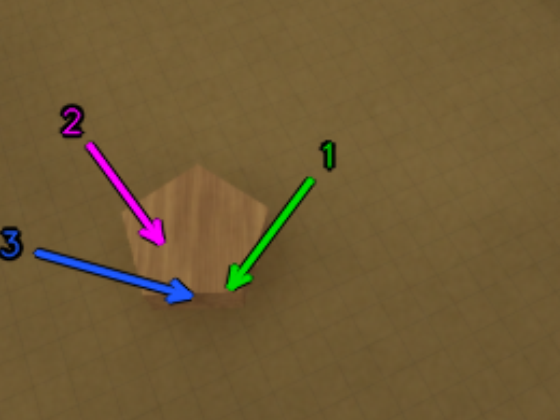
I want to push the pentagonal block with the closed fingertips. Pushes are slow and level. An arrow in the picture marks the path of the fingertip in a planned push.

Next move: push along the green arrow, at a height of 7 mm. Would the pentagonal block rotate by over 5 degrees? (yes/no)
yes
